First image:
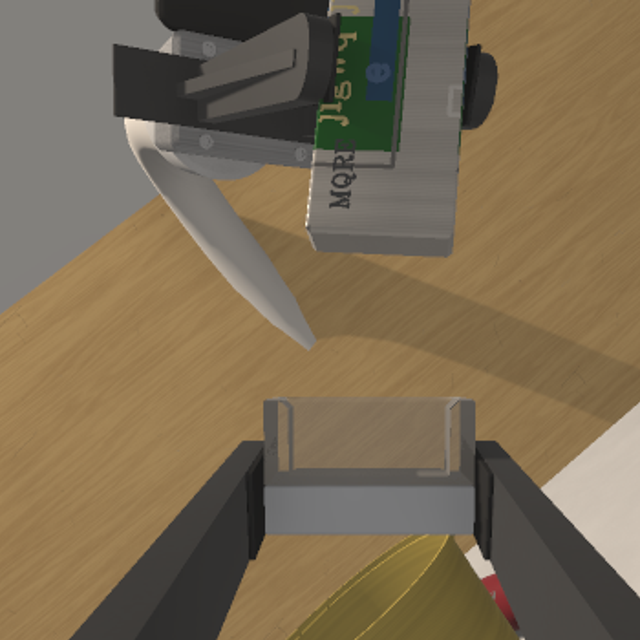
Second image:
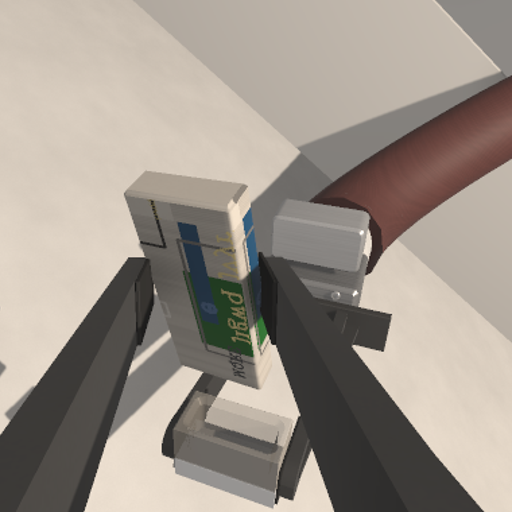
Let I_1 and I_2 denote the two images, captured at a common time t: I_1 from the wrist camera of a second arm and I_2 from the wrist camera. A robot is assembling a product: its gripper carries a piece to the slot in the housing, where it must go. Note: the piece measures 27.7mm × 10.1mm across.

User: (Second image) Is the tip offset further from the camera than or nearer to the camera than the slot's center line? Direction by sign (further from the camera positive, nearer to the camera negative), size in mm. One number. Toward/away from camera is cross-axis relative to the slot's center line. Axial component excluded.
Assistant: -3.1
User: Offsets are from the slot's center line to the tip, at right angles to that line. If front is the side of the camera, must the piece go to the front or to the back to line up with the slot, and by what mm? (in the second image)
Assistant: To the back, 3.1 mm.
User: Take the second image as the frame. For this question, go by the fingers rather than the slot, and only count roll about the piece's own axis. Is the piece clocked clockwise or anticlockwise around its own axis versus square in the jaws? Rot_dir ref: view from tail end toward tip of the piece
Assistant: clockwise
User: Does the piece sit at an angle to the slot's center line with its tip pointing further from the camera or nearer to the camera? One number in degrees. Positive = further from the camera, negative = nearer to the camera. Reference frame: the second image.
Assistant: 11
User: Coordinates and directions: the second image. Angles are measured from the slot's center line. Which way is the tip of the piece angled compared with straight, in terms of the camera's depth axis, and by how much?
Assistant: Away from the camera, 11°
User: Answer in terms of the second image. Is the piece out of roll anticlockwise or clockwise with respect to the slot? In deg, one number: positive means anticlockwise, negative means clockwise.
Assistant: -6
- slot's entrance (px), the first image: (369, 398)
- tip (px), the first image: (380, 245)
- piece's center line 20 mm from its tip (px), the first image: (388, 149)
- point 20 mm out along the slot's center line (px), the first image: (369, 290)
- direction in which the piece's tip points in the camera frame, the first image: [-0.09, 0.98, -0.15]
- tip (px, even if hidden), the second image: (225, 365)
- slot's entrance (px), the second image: (233, 423)
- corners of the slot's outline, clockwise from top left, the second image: (200, 399), (280, 423), (270, 450), (187, 423)
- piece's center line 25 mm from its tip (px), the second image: (213, 311)
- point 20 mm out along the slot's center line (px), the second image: (235, 380)
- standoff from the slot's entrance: 28.9 mm
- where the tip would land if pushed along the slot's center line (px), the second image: (224, 430)
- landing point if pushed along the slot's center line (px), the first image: (379, 397)
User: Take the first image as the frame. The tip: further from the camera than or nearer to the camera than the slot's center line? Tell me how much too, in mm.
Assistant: further, 4.0 mm
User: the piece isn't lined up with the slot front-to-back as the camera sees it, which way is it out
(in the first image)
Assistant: back, away from the camera
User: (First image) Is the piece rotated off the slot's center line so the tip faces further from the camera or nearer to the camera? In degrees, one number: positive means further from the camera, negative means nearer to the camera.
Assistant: -14
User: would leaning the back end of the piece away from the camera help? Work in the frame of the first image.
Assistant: no
